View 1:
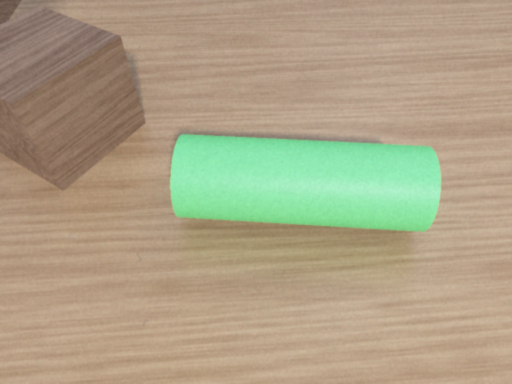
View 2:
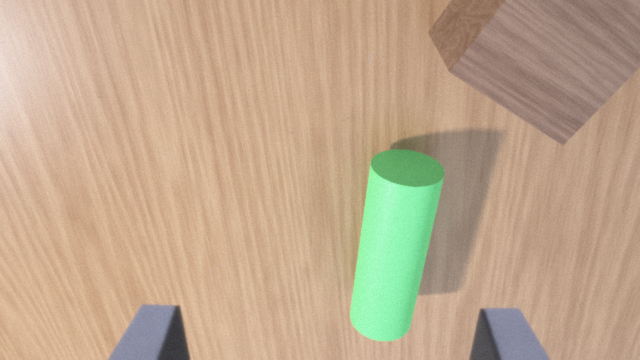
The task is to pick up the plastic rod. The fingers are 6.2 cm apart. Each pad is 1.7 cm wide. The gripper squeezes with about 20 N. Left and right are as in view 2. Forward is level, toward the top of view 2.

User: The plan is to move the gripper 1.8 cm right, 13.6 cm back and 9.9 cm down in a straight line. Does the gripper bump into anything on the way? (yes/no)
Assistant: no
